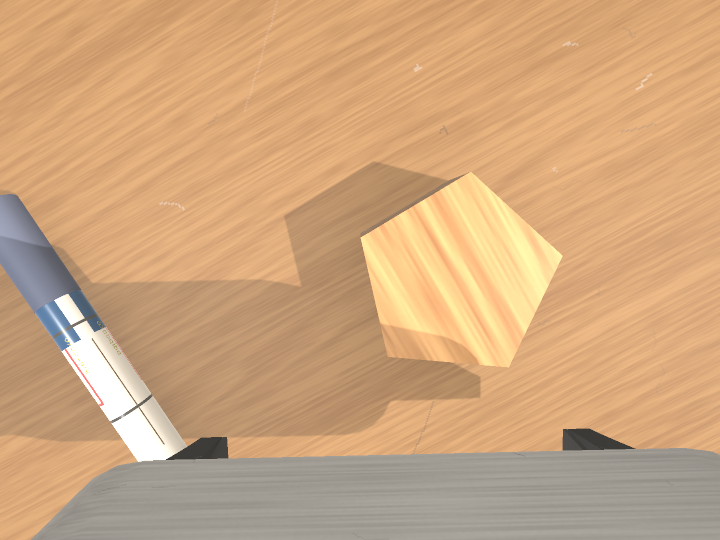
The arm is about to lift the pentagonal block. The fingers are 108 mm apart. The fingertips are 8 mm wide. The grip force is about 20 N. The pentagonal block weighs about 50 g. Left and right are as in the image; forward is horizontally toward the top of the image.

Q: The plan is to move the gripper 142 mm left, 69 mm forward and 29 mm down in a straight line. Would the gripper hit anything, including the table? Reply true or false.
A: true
